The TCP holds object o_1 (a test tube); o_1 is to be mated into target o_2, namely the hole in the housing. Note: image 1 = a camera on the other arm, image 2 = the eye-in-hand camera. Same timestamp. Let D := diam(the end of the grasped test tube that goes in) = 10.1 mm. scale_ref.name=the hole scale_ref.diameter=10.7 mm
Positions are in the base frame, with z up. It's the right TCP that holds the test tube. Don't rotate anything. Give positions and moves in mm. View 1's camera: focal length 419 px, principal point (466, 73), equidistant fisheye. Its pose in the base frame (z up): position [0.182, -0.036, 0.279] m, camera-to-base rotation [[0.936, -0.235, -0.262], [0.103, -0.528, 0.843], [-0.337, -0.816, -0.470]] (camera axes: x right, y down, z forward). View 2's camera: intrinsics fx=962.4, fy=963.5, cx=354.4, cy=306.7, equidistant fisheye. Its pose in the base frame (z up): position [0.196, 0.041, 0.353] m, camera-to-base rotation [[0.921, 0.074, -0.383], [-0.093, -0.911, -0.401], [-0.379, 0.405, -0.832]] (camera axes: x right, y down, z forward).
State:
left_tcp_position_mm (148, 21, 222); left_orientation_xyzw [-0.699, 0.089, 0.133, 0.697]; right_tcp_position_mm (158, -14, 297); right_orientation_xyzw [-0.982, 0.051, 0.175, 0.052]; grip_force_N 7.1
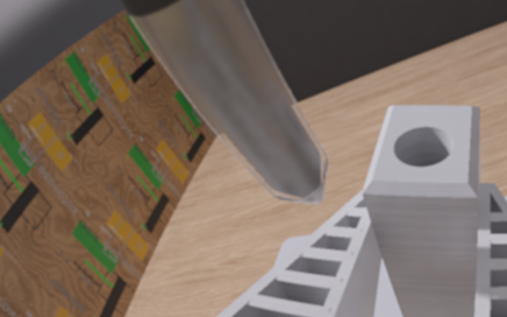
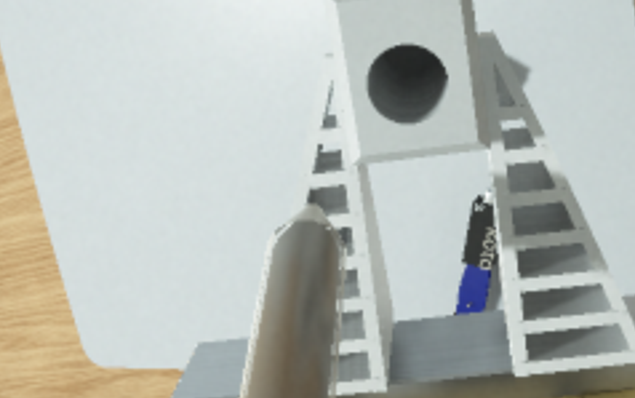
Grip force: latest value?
7.1 N
